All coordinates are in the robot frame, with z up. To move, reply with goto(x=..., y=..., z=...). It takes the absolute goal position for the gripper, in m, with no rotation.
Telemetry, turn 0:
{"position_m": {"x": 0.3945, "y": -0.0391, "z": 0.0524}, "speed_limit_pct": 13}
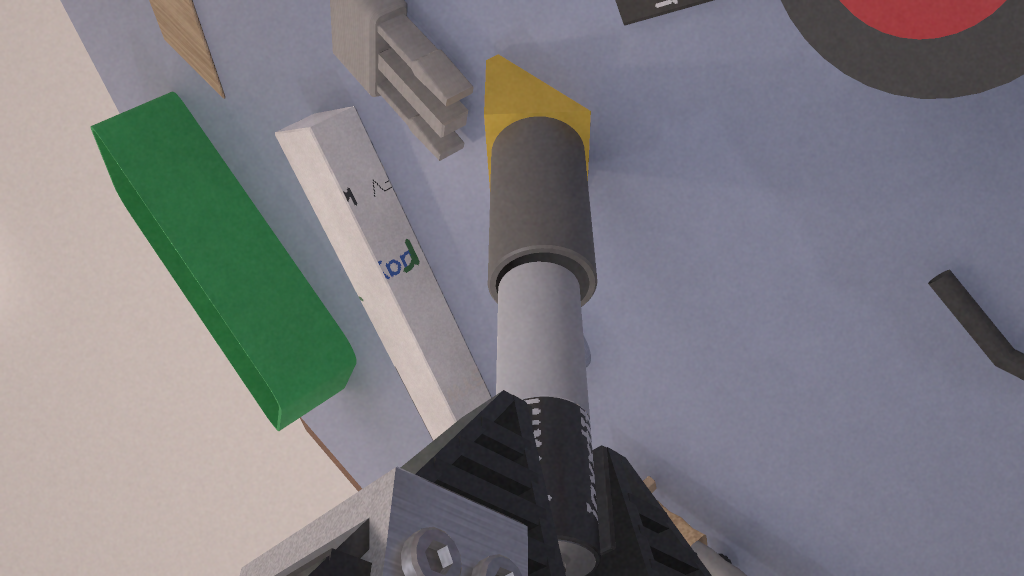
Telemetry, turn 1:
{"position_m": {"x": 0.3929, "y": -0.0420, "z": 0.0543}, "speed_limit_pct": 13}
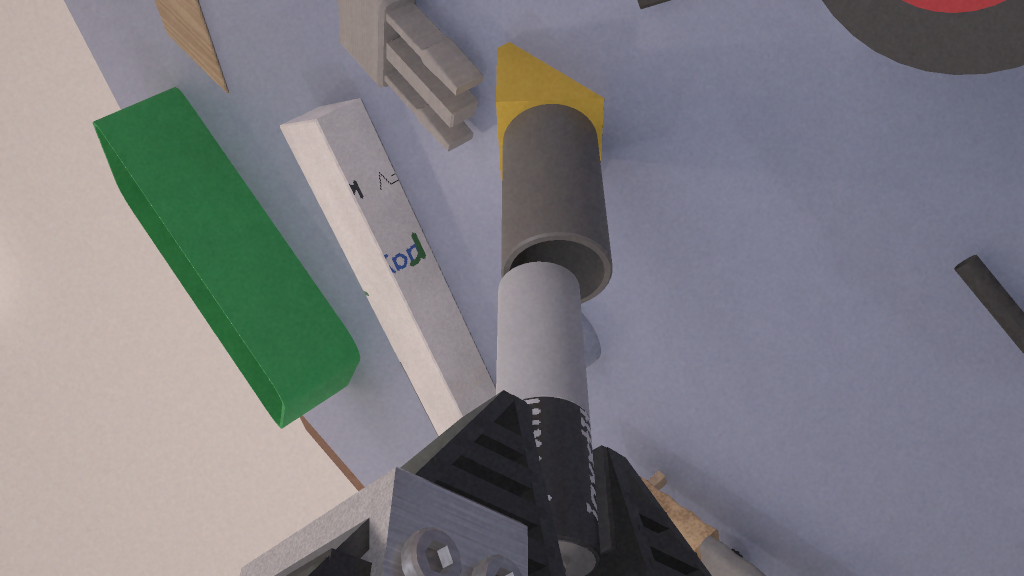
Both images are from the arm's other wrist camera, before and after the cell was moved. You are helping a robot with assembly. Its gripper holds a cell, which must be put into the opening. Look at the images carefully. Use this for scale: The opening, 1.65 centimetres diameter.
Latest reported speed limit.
13%
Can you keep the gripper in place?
goto(x=0.3929, y=-0.0420, z=0.0543)
